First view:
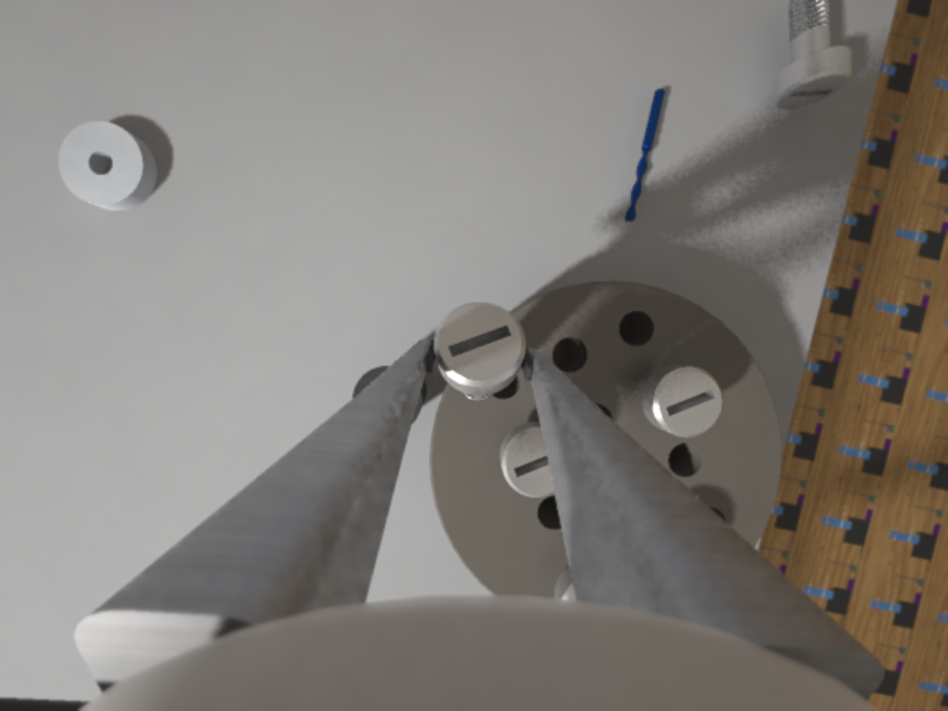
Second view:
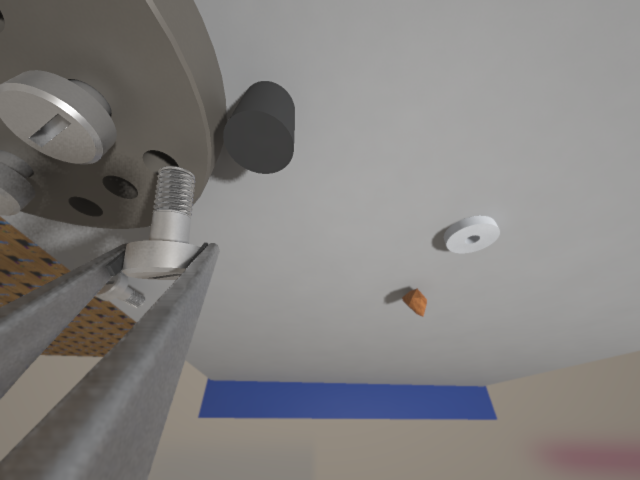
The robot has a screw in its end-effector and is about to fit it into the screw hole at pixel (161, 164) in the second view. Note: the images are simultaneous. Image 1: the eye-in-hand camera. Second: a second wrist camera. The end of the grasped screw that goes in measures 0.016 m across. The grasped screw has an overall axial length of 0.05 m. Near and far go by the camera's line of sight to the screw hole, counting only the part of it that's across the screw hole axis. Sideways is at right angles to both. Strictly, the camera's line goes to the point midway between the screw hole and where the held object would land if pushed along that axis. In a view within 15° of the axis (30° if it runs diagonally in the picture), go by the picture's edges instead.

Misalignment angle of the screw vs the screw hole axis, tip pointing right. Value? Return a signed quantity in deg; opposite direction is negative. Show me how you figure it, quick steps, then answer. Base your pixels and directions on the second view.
Tip at (177, 174)
50 mm back along its center line: (165, 276)
If it were straight, that would be at (129, 259)
The difference has a component of 43.5 px right
At about 2.87 px/mm, that's 43.5 / 2.87 = 15.2 mm
Its back end leans asin(15.2 / 50) = 18° that way, so its tip points left
So: -18
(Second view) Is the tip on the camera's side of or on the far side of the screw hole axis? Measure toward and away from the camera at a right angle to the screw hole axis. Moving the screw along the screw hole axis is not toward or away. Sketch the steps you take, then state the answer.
Tip at (177, 174), screw hole at (161, 164)
Gap along the axis ≈ 9.3 mm
Pushed straight in, it lands at (184, 162)
Its miss has a component of 12.9 px towards the camera
Scale that way ≈ 1.37 px/mm
Offset = 12.9 / 1.37 = 9.4 mm
So: camera's side
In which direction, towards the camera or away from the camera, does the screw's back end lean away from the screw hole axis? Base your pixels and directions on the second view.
away
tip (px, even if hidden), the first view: (478, 384)
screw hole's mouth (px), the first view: (503, 381)
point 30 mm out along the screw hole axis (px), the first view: (510, 389)
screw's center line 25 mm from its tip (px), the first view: (478, 366)
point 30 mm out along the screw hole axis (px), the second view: (134, 205)
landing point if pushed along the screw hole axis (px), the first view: (477, 381)
